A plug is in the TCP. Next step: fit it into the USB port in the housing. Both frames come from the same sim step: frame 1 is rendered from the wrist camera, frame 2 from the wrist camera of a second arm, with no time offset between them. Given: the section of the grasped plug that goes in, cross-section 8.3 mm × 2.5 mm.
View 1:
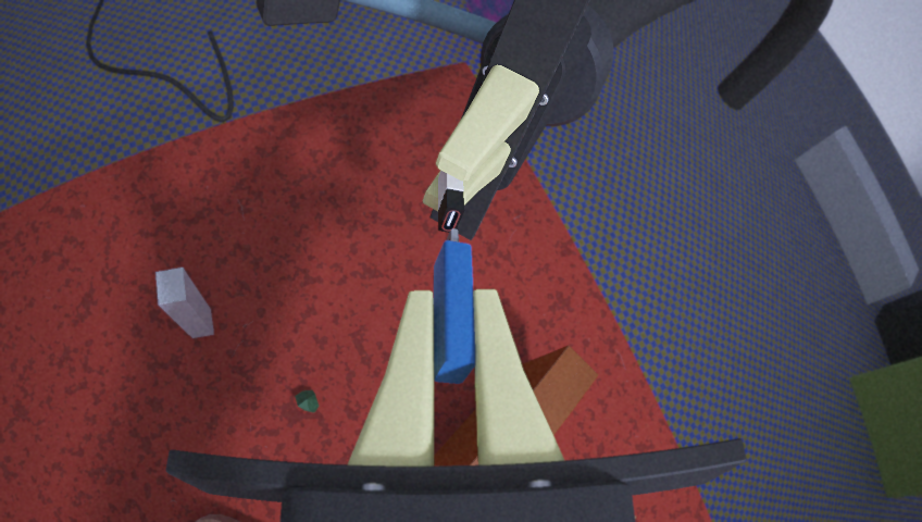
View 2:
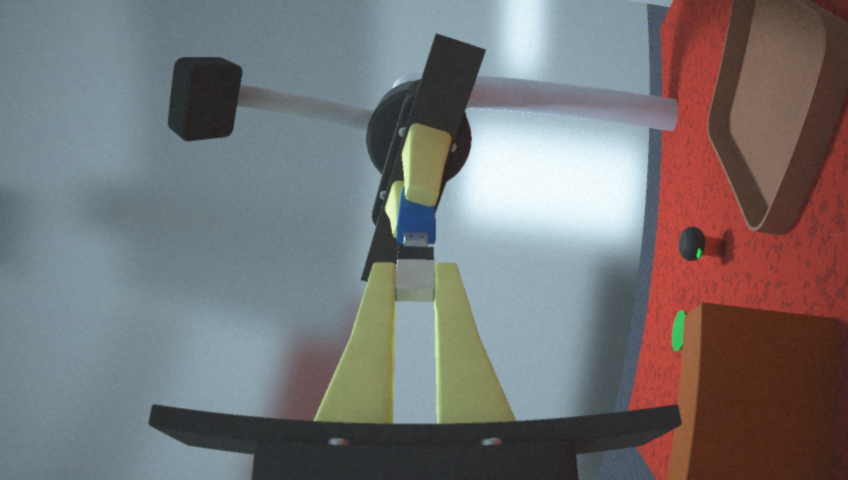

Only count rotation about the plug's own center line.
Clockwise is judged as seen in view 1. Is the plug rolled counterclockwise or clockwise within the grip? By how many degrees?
clockwise, 16 deg
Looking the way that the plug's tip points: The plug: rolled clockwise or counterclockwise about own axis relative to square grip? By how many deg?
clockwise, 16 deg
